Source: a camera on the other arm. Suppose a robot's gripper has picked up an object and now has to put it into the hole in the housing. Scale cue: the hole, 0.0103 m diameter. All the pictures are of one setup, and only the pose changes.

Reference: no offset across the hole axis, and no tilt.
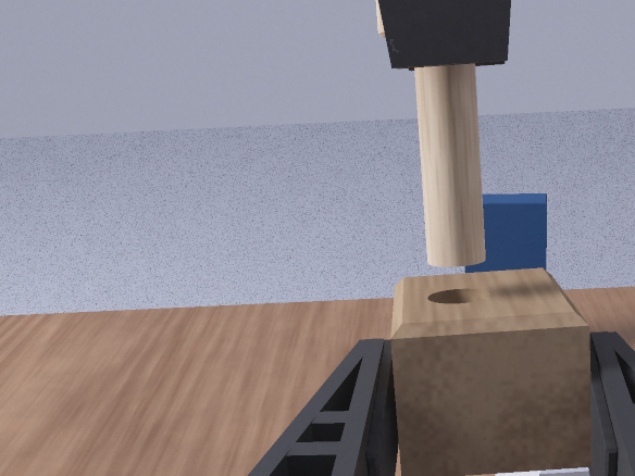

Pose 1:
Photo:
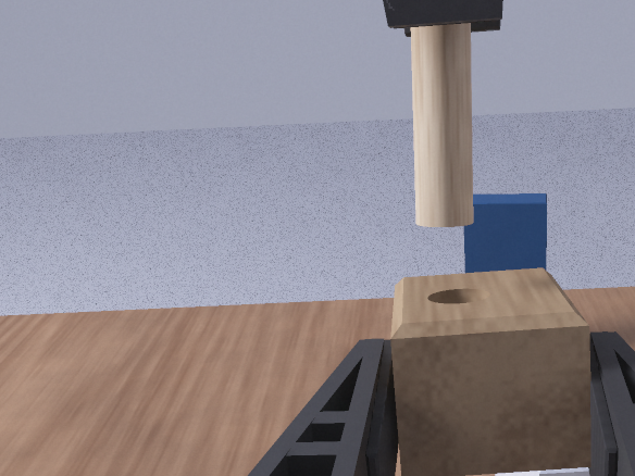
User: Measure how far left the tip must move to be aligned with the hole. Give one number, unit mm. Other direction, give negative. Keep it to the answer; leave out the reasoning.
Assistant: -1.6

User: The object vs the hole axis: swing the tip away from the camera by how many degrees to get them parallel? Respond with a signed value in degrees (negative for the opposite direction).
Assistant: 0
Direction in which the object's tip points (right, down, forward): [0.03, 0.98, 0.22]

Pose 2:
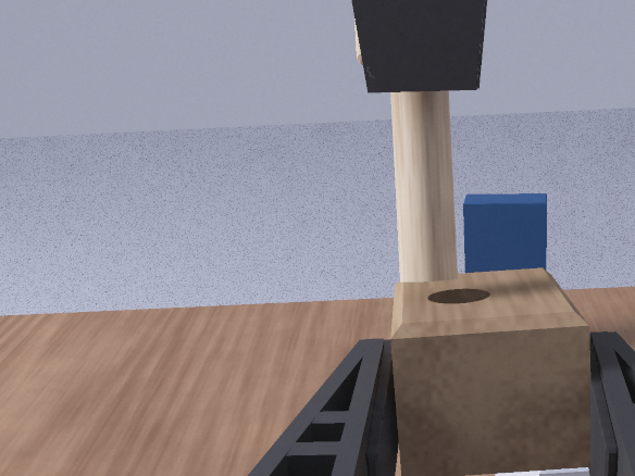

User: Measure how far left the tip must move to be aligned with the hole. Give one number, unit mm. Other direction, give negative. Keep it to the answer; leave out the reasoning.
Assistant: -4.7

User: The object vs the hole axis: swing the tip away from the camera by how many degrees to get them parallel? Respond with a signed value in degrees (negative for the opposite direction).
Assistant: 10
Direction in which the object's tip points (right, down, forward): [0.05, 1.00, 0.05]

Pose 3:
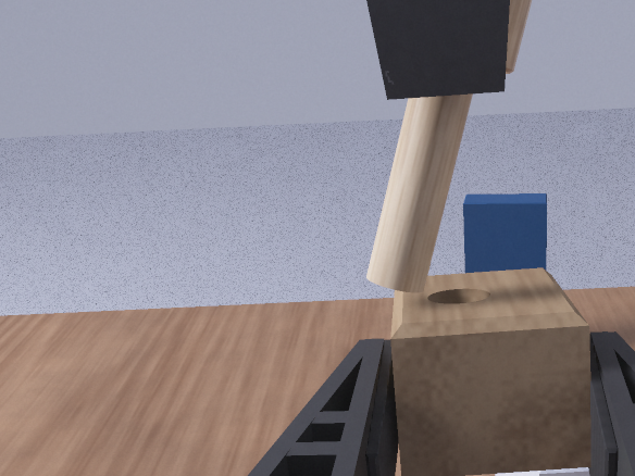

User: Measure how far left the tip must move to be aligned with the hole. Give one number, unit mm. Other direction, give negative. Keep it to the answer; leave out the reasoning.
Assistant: -10.1

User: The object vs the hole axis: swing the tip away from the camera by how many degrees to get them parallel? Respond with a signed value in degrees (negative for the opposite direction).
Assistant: 0
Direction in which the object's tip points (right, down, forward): [-0.24, 0.95, 0.21]
